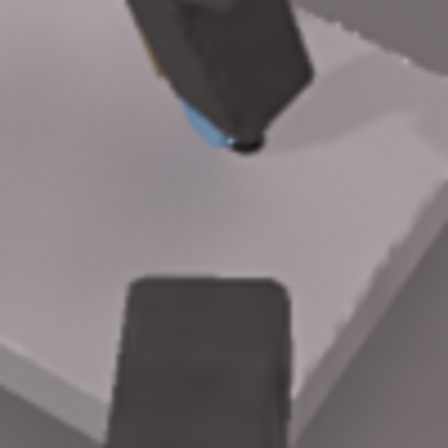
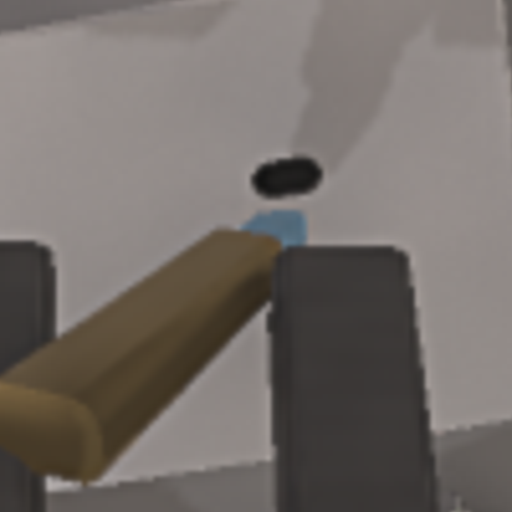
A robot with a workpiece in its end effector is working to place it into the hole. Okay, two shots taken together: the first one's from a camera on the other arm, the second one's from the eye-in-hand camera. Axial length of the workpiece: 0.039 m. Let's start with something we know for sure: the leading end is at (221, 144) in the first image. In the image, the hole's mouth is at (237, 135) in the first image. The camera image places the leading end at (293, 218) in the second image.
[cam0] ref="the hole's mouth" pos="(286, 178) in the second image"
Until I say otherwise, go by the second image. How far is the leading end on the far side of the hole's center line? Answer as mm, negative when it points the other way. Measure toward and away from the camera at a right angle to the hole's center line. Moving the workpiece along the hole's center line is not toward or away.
3.0
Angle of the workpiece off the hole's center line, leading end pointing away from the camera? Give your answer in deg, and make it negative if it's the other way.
12
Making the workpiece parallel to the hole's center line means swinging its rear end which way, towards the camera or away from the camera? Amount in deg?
Away, 12°
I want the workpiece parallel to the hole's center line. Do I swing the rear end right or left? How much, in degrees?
Right, 29°
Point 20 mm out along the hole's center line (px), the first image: (233, 7)
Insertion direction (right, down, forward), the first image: [-0.01, 0.55, 0.84]
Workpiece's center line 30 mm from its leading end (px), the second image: (111, 374)
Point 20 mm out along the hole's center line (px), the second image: (303, 312)
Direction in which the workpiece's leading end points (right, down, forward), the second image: [0.56, -0.37, 0.74]
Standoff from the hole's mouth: 1.9 mm
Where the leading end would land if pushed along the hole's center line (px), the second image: (292, 206)
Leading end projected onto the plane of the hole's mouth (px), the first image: (221, 155)
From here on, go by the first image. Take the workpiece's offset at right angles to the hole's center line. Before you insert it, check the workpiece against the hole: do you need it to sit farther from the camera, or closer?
Farther
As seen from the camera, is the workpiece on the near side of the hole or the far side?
near
